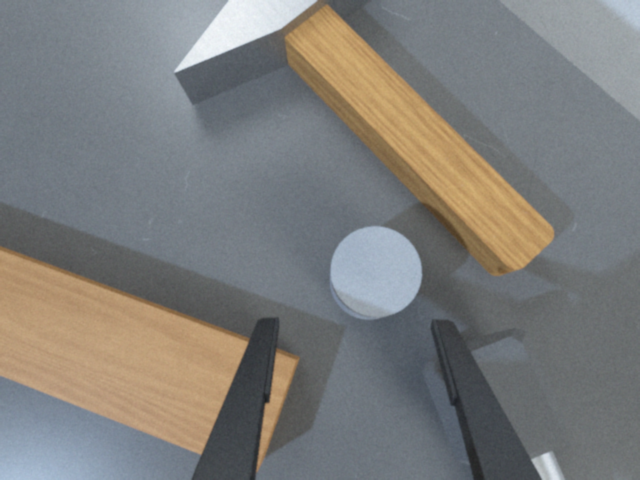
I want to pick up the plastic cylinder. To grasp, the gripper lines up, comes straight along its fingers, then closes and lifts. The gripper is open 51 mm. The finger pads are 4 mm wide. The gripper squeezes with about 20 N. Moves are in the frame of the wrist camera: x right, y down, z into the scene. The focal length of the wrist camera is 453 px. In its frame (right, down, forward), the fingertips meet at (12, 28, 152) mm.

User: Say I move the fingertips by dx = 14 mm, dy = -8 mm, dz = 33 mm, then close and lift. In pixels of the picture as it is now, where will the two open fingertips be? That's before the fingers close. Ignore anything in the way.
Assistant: (321, 288) and (446, 289)

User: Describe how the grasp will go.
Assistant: It's held firmly, and lifts cleanly.

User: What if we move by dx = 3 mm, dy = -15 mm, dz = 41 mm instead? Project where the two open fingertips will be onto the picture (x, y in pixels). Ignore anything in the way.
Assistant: (294, 268) and (414, 269)

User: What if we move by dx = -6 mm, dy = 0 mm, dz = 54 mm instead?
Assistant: (277, 300) and (389, 301)

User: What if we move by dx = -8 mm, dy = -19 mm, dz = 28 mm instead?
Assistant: (265, 261) and (393, 263)

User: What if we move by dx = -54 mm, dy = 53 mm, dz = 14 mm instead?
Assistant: (137, 458) and (275, 460)

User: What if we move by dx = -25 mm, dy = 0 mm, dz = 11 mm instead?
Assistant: (212, 316) and (354, 317)

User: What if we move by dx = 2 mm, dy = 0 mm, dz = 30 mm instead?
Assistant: (292, 307) and (418, 309)

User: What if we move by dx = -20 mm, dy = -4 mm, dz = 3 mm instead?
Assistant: (221, 308) and (369, 310)

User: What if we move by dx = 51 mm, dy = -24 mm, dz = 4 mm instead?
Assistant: (426, 249) and (574, 251)
